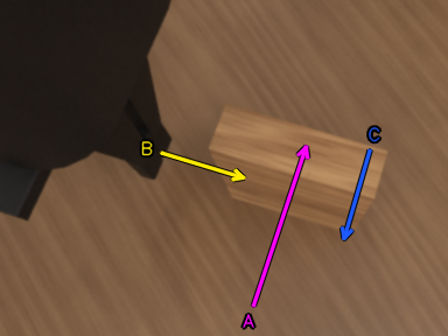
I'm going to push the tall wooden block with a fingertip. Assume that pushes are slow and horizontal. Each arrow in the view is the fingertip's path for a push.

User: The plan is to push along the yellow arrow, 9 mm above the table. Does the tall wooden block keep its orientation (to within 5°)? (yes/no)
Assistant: yes
